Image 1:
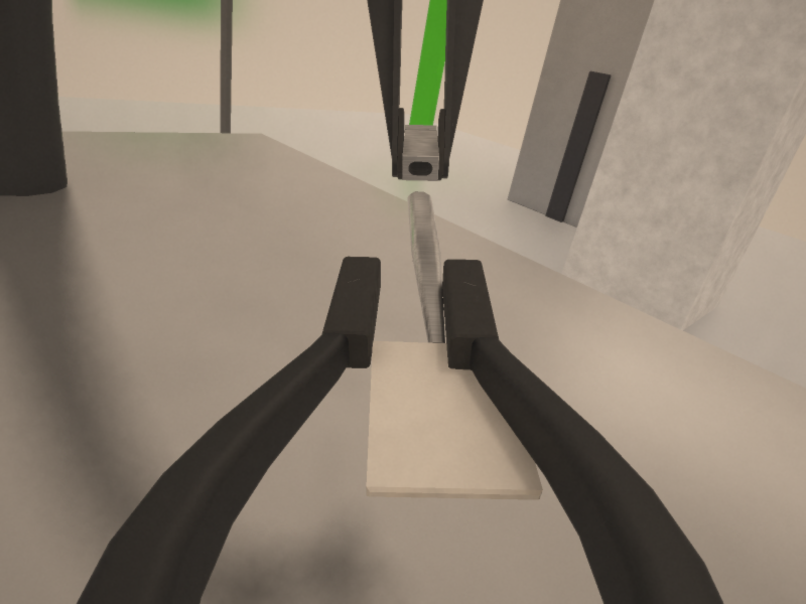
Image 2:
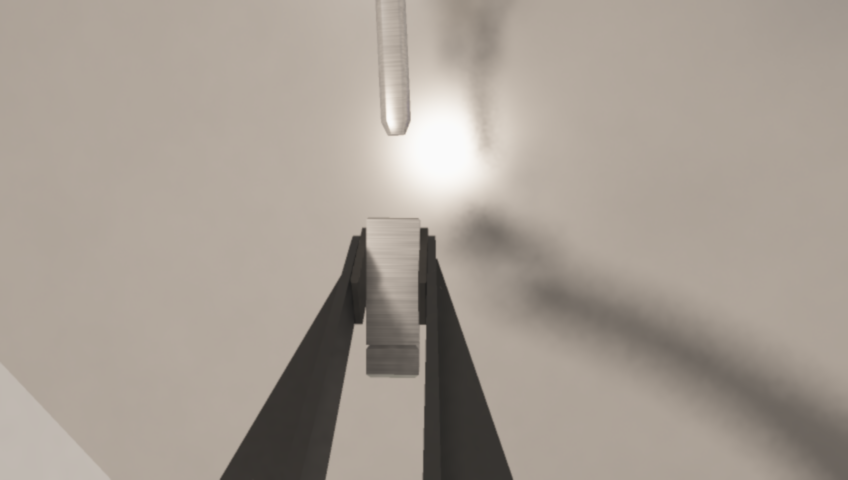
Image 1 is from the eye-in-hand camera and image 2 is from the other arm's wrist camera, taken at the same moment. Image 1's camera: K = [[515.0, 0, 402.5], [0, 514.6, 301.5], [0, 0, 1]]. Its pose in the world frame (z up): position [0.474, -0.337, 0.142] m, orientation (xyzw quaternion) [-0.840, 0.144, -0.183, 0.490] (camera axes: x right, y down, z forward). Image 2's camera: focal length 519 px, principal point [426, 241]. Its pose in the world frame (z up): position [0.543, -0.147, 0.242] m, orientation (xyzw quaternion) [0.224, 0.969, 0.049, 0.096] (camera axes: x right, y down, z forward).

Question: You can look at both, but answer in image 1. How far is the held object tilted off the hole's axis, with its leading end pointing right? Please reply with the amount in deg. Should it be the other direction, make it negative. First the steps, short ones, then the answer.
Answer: Leading end at [419, 195]
50 mm back along its center line: [427, 261]
If it were straight, that would be at [418, 262]
The difference has a component of 8.4 px right
At about 3.38 px/mm, that's 8.4 / 3.38 = 2.5 mm
Its rear end leans asin(2.5 / 50) = 3° that way, so its leading end points left
Answer: -3
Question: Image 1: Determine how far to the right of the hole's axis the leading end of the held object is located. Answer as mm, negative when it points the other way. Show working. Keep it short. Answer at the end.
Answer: Leading end at [419, 195], hole at [420, 168]
Gap along the axis ≈ 24.6 mm
Pushed straight in, it lands at [419, 171]
Its miss has a component of 1.2 px left
Scale that way ≈ 2.41 px/mm
Offset = 1.2 / 2.41 = 0.5 mm
Answer: -0.5
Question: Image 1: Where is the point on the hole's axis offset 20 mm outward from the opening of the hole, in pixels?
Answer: [420, 187]
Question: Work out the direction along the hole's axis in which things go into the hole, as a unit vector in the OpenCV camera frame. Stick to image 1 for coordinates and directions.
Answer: [0.03, -0.57, 0.82]
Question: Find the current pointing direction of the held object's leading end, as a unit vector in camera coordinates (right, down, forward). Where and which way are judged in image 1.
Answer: [-0.02, -0.57, 0.82]
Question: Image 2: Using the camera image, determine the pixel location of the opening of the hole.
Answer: [394, 218]
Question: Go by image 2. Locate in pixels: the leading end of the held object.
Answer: [396, 134]
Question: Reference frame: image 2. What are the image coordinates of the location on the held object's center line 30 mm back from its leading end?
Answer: [391, 32]
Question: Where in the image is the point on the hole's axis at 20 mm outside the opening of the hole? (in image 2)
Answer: [394, 149]
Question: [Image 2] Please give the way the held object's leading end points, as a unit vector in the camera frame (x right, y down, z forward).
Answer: [0.05, 1.00, 0.01]
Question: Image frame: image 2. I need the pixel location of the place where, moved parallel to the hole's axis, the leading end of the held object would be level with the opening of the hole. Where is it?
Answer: [396, 218]
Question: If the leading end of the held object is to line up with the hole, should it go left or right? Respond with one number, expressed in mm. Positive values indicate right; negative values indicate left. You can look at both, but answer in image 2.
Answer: -0.6
